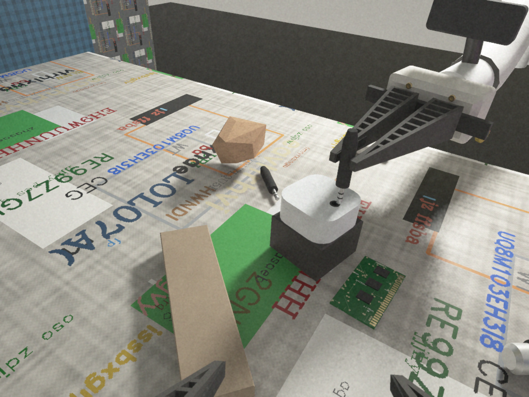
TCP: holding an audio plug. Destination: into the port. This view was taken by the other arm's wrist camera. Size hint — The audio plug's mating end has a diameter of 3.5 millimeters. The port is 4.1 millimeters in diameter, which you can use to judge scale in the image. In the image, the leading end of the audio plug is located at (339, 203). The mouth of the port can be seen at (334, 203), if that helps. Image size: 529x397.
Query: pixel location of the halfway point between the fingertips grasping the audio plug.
(342, 161)
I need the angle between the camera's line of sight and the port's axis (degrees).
54
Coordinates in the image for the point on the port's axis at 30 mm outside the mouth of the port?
(342, 164)
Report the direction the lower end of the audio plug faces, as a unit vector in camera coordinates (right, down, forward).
[-0.04, 0.83, 0.55]
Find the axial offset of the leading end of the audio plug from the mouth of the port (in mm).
1
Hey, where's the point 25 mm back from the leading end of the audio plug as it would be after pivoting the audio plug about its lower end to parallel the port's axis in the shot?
(345, 170)
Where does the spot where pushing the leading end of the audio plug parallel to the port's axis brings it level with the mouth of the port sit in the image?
(338, 204)
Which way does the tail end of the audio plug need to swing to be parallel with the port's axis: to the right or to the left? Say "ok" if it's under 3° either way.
ok
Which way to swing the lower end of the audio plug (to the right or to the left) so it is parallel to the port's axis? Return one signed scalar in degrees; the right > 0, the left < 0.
-1
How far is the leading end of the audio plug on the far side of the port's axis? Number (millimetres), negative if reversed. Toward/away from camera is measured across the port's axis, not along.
0
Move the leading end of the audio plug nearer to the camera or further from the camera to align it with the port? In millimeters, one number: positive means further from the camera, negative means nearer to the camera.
0
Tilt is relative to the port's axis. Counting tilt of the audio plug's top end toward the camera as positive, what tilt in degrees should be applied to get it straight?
3°
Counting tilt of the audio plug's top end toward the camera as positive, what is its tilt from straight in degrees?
-3°
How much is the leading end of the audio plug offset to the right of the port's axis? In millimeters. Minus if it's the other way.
3
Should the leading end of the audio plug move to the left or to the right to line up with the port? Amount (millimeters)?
3 mm left
